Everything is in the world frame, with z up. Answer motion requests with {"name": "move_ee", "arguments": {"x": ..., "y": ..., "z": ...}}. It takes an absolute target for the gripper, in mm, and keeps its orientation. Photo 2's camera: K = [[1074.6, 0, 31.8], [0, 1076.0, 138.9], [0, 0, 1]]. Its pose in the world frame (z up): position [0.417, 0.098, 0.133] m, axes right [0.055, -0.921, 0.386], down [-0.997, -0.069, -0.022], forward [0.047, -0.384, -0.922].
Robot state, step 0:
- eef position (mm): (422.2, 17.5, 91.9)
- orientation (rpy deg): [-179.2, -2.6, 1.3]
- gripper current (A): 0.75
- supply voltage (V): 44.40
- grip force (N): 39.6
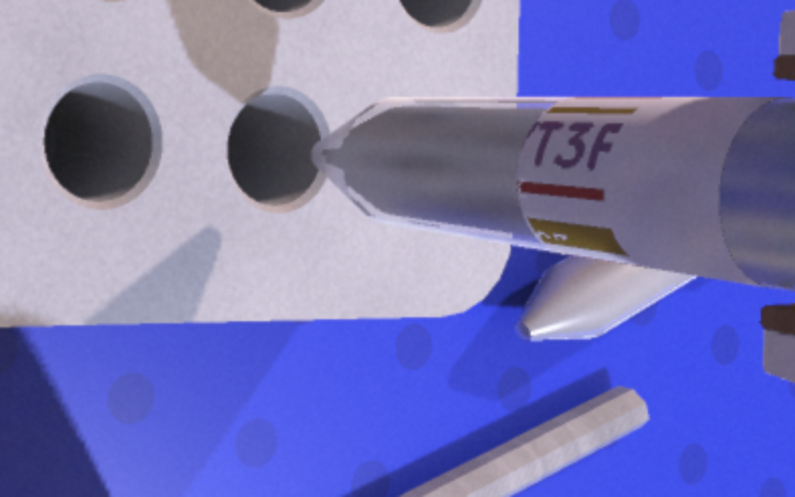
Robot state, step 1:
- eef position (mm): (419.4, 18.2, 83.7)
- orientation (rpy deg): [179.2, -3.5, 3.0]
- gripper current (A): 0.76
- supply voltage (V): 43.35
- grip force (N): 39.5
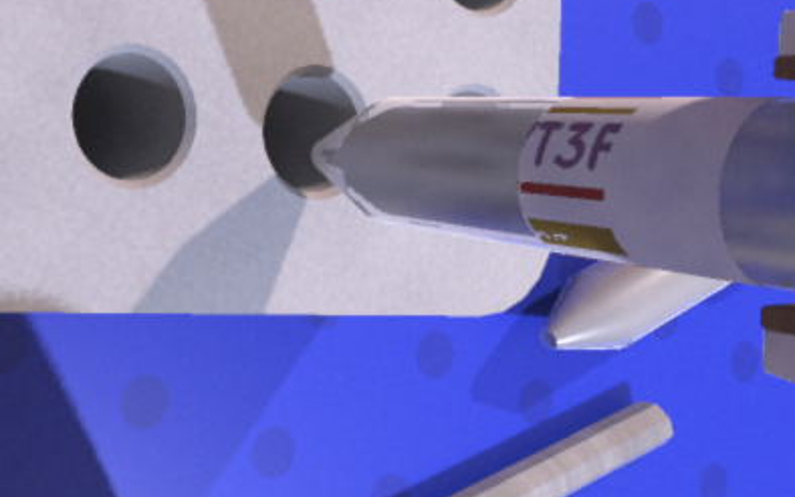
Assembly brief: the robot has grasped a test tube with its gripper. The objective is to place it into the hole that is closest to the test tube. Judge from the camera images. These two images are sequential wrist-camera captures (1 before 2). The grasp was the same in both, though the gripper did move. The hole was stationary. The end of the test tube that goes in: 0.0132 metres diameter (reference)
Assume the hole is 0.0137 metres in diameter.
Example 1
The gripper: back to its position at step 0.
{"name": "move_ee", "arguments": {"x": 422.2, "y": 17.5, "z": 91.9}}
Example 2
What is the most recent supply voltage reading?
43.35 V
